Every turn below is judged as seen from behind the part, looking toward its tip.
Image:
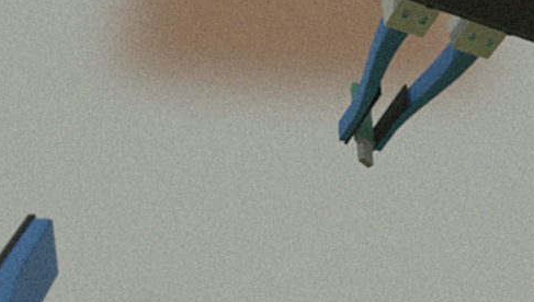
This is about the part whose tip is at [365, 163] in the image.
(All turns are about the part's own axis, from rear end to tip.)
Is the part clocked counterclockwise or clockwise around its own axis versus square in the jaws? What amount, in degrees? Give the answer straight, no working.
Counterclockwise, 25°
